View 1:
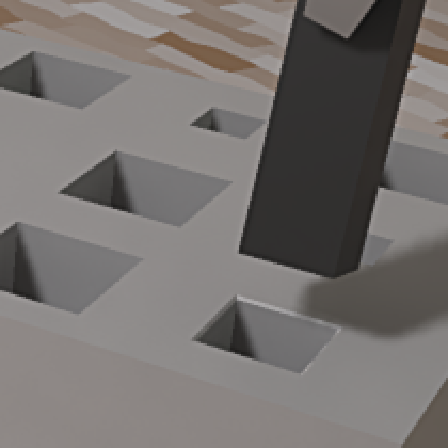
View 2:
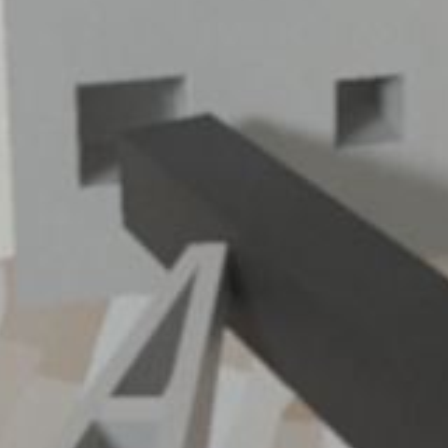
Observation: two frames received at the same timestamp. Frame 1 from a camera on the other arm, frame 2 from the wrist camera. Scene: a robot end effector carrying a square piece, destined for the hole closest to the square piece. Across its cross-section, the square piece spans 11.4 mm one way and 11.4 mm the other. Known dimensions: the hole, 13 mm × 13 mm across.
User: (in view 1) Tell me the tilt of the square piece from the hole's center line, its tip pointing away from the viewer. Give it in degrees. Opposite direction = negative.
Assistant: -16
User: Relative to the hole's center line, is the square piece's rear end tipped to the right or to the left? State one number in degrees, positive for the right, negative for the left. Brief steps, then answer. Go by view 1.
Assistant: Tip at (298, 261)
20 mm back along its center line: (340, 91)
If it were straight, that would be at (325, 99)
The difference has a component of 14.3 px to the right
At about 9.06 px/mm, that's 14.3 / 9.06 = 1.6 mm
Its rear end leans asin(1.6 / 20) = 5° that way, so its tip points to the left
Answer: 5
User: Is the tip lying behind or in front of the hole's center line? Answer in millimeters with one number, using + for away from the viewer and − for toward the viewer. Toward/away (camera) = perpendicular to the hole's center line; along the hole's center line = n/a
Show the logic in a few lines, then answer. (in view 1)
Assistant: View 1: tip at (298, 261), hole at (267, 333)
View 2: tip at (166, 168), hole at (134, 132)
Let g be the gap along the axis, d the offset away from view 1's camera, and s the offset to the right in view 1
s ≈ 2.3 mm
In view 1 it looks 8.8 mm out along the axis: 0.88 g + 0.47 d = 8.8
In view 2 it looks 2.7 mm across the axis (right is positive): 0.99 d + 0.12 s = 2.7
Solving: g = 8.7 mm, d = 2.4 mm
Answer: 2.4
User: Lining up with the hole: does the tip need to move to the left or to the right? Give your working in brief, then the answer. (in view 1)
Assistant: Tip at (298, 261), hole at (267, 333)
Gap along the axis ≈ 8.7 mm
Pushed straight in, it lands at (288, 326)
Its miss has a component of 19.3 px to the right
Scale that way ≈ 8.58 px/mm
Offset = 19.3 / 8.58 = 2.2 mm
Answer: Left
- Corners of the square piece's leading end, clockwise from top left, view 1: (237, 253), (267, 244), (358, 269), (333, 279)
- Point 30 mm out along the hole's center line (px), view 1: (305, 92)
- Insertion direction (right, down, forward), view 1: [-0.07, 0.88, 0.48]
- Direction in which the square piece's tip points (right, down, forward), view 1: [-0.20, 0.95, 0.22]
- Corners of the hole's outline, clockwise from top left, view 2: (77, 86), (186, 76), (189, 178), (81, 189)
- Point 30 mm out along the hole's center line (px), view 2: (157, 236)
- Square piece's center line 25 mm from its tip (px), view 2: (262, 247)
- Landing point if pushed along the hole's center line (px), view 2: (159, 141)
